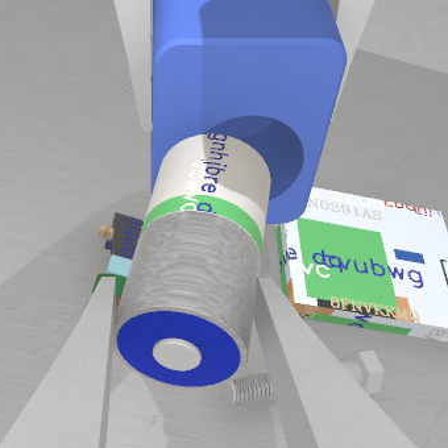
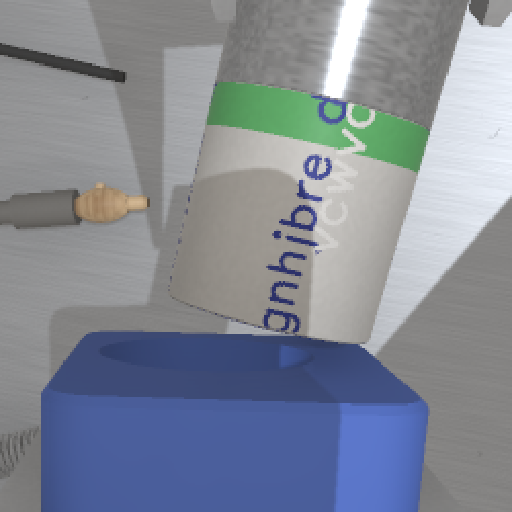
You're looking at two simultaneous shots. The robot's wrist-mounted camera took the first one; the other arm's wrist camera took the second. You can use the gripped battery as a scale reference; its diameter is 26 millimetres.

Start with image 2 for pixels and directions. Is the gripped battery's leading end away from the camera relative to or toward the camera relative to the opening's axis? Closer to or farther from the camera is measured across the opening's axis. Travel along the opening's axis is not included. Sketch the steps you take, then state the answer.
Image 2: tip at (266, 318), opening at (206, 352)
Image 1: tip at (214, 180), opening at (245, 164)
Let g be the gap along the axis, d the offset away from image 2's camera, and s the offset to the right in image 2
s ≈ 7.4 mm
In image 2 it looks 4.6 mm out along the axis: 0.99 g + 0.15 d = 4.6
In image 1 it looks 2.2 mm out along the axis: 0.64 g + 0.74 d - 0.22 s = 2.2
Solving: g = 4.4 mm, d = 1.3 mm
Answer: away
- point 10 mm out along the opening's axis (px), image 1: (249, 193)
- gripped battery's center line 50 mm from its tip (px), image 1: (177, 351)
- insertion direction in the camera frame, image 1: [0.02, -0.79, 0.61]
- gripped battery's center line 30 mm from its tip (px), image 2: (332, 67)
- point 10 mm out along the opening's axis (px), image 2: (209, 272)
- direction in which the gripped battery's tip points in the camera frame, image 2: [-0.22, 0.93, 0.30]
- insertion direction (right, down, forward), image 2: [-0.02, 0.96, 0.29]
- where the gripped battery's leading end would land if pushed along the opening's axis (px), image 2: (264, 353)
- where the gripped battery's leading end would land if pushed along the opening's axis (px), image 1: (213, 167)
